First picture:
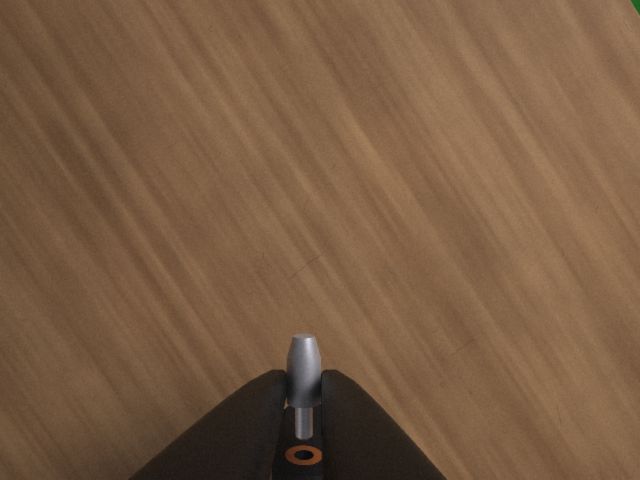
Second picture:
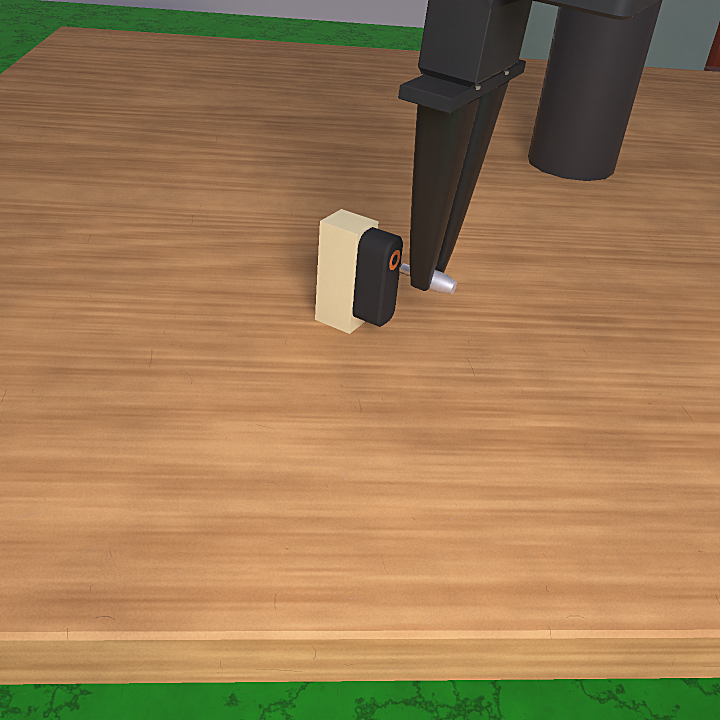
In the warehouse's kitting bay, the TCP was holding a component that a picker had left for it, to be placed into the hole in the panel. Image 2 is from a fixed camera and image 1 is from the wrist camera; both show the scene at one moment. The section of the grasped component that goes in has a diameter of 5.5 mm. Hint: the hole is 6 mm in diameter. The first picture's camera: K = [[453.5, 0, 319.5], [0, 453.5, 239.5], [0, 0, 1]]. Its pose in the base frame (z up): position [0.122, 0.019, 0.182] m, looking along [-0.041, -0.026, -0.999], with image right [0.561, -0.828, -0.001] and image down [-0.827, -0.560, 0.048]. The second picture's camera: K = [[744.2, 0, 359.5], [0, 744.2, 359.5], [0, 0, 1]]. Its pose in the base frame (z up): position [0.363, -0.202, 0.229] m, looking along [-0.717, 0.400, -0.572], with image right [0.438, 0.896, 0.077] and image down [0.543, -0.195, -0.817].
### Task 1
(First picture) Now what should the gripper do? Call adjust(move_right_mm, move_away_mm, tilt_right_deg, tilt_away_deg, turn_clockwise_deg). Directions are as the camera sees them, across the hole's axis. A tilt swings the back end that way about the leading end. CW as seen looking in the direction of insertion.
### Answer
adjust(0.2, -3.2, 2, -3, 0)
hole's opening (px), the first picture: [303, 455]
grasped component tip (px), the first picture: [303, 437]
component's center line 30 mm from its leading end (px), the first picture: [303, 340]
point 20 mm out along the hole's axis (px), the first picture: [306, 390]
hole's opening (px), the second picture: [394, 260]
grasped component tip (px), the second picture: [400, 267]
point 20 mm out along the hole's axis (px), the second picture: [428, 271]
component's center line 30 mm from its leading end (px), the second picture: [451, 287]
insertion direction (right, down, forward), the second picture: [-0.84, -0.36, 0.40]
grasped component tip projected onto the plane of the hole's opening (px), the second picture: [394, 265]
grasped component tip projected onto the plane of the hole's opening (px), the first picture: [303, 449]
